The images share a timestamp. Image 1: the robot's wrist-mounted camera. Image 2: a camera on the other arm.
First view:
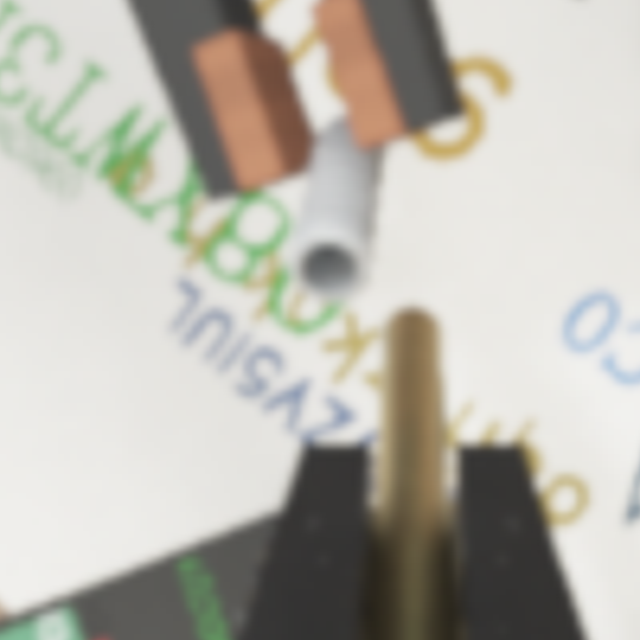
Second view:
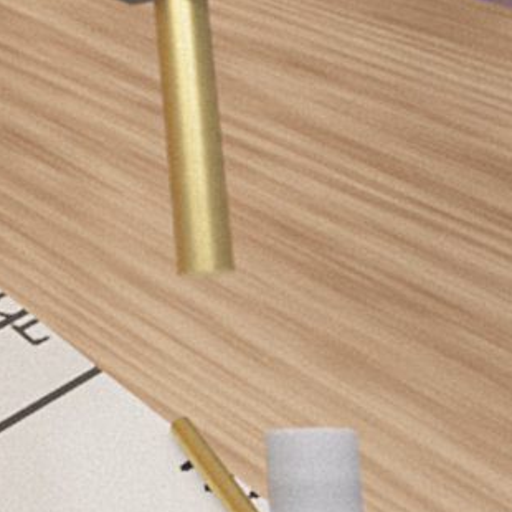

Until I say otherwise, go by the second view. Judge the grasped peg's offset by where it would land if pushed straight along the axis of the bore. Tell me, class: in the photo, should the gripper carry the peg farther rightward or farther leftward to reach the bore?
It should carry it farther rightward.
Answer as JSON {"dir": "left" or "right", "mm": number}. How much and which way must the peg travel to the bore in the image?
{"dir": "right", "mm": 9.3}
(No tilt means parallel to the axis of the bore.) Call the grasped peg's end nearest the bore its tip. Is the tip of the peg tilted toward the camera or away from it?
away
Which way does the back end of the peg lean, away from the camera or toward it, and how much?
Toward the camera, 2 degrees.
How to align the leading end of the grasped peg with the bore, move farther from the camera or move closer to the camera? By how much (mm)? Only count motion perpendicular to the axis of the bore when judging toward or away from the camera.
Closer, 0.6 mm
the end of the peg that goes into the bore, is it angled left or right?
right
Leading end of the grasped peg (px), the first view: (412, 333)
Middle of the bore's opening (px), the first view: (329, 269)
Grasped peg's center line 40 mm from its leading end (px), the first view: (412, 591)
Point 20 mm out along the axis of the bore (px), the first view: (311, 370)
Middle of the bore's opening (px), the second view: (309, 430)
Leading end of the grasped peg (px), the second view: (206, 274)
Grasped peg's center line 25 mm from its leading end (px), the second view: (184, 43)
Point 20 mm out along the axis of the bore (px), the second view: (294, 225)
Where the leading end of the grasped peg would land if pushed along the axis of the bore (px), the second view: (213, 431)
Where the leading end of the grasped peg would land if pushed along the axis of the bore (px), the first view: (417, 258)
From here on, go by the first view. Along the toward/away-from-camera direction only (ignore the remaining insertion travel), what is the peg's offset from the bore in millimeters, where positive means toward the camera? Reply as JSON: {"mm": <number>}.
{"mm": 2.6}
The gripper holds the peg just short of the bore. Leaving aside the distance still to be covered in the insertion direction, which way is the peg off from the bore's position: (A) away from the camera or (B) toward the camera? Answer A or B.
B
